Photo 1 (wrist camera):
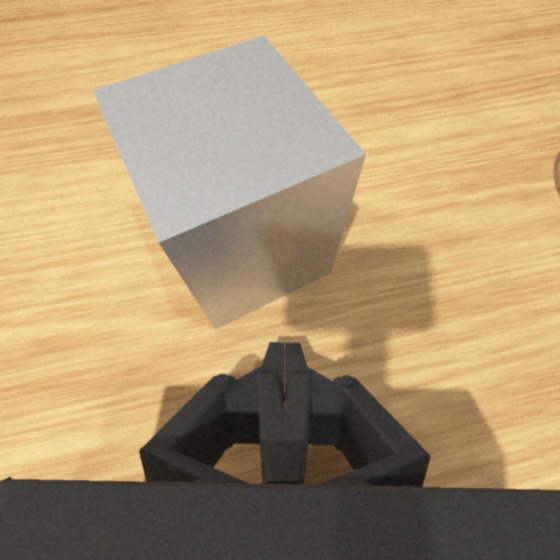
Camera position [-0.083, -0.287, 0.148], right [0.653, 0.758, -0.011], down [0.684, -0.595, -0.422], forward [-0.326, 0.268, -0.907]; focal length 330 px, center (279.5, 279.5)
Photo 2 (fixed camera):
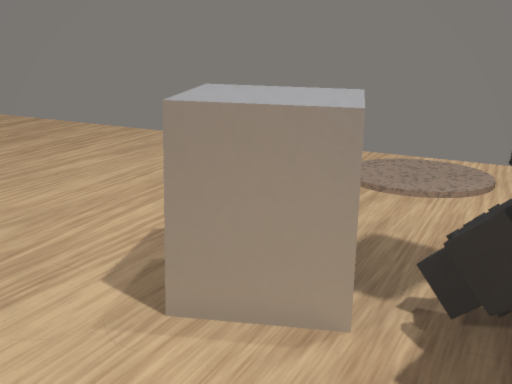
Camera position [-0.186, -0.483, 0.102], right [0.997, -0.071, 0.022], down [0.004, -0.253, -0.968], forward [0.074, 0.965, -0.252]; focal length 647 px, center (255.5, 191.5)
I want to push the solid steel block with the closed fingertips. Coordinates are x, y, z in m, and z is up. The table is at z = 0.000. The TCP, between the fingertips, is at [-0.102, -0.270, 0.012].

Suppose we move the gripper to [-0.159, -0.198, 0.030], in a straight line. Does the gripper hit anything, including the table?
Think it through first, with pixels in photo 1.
Path of the gripper's tip: [284, 365] to [322, 164]
Height above the table: 0.012 m to 0.030 m
After 0.030 m, a finger hits the solid steel block at [284, 271].
Answer: Yes.
